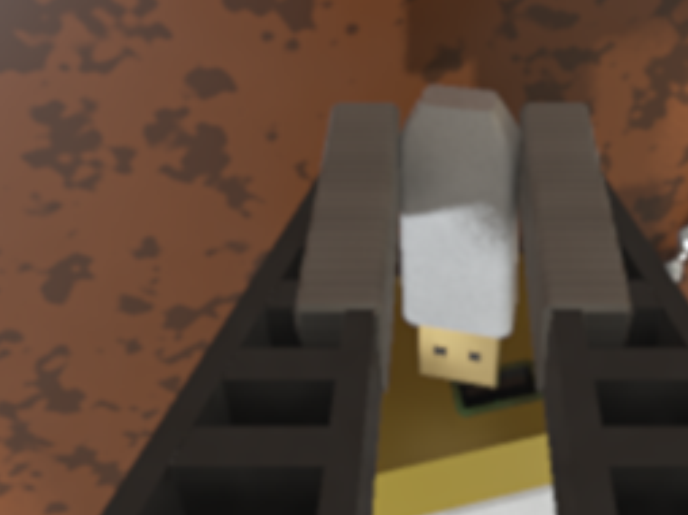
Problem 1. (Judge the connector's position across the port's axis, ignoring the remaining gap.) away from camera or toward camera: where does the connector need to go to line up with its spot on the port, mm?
away from camera, 1.5 mm

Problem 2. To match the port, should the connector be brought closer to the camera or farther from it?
Farther

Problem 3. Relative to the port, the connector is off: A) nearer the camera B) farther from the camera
A

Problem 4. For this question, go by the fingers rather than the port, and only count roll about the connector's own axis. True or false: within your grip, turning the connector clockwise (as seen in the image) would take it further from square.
True

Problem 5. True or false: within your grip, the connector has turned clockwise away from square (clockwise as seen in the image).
True

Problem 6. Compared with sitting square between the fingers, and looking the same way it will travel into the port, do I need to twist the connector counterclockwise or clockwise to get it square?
counterclockwise

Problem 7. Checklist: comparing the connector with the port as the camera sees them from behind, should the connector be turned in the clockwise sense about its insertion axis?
No

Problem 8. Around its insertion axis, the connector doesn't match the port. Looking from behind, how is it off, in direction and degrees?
Clockwise by 23.7°

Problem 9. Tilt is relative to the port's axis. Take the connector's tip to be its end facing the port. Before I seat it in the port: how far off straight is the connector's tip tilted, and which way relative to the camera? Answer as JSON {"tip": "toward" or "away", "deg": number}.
{"tip": "toward", "deg": 5.5}

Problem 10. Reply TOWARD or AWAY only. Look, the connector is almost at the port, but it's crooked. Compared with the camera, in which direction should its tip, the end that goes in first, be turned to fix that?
AWAY

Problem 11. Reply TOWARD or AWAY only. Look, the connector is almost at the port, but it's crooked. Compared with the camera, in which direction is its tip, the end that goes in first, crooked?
TOWARD

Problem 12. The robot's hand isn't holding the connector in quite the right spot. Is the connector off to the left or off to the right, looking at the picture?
It's off to the left.

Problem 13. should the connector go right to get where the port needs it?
yes

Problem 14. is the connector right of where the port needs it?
no
